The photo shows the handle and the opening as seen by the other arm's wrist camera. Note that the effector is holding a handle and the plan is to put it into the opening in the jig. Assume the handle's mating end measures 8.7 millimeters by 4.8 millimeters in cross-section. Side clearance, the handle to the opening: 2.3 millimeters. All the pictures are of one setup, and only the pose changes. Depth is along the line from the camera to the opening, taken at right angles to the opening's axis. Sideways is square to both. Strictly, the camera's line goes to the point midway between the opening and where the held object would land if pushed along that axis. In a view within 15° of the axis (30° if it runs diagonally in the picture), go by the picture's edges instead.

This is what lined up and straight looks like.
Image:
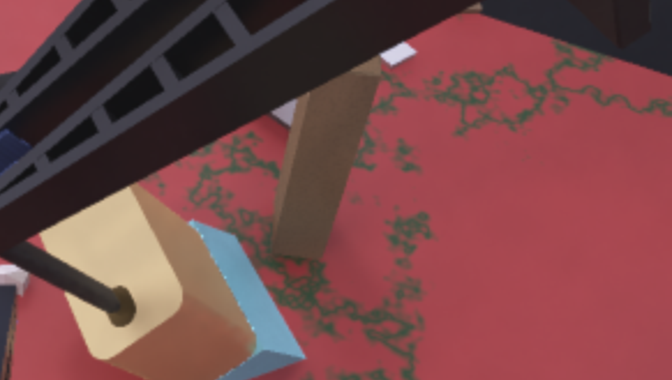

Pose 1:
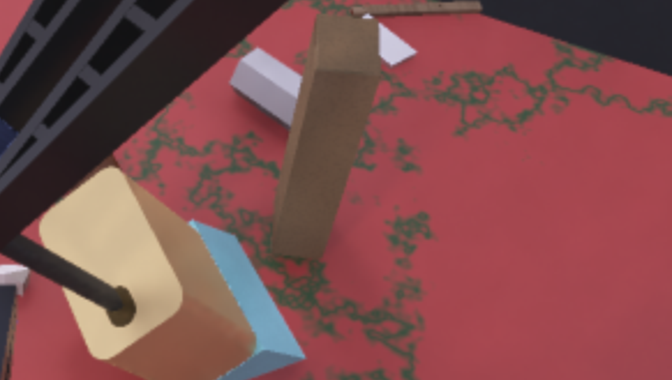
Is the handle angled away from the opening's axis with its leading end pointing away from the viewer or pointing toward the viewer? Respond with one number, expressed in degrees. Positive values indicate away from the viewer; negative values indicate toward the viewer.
0
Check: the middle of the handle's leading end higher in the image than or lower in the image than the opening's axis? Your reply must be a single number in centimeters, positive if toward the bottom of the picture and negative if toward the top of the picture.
-0.07
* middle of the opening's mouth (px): (119,306)
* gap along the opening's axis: 0.02 cm

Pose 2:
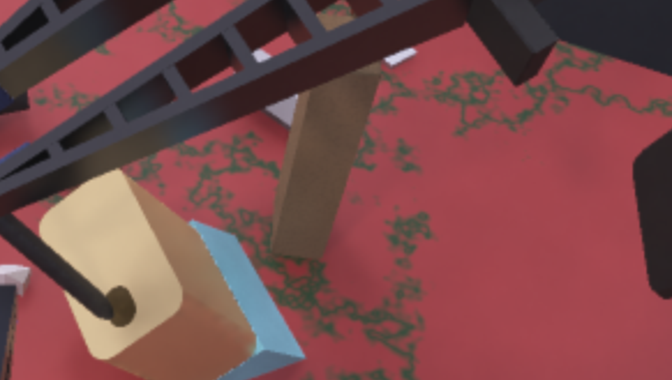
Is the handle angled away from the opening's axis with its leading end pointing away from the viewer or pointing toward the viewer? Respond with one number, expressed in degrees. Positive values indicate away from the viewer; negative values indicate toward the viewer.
-15
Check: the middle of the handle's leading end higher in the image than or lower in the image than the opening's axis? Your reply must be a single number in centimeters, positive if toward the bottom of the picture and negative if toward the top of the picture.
+0.32
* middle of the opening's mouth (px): (119,306)
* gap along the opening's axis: 0.09 cm

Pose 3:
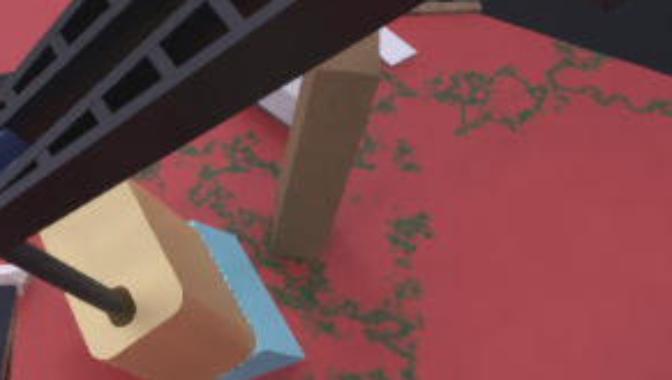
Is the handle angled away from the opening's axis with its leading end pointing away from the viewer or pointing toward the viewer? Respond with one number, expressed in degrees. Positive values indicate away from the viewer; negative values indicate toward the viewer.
0
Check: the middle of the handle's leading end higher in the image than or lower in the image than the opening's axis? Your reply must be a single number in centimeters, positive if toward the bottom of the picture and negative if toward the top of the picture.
+0.02
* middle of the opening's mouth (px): (119,306)
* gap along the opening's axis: 0.16 cm

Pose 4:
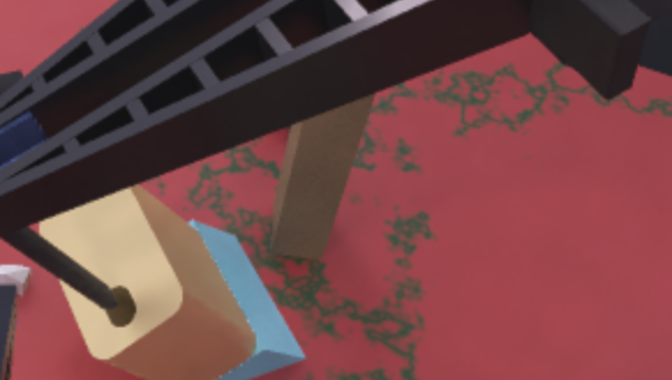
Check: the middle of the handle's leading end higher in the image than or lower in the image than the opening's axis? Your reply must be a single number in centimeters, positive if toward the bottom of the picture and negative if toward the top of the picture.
-0.01
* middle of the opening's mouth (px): (119,306)
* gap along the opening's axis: 0.47 cm

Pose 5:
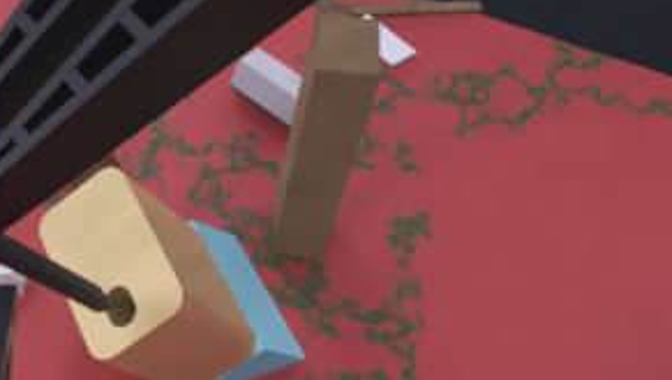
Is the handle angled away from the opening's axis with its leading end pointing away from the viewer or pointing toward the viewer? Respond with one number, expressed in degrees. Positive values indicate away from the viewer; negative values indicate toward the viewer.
0
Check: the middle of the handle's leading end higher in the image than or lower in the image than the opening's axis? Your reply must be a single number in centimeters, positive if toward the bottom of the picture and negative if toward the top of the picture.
+0.12
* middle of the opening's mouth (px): (119,306)
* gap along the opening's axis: 0.92 cm
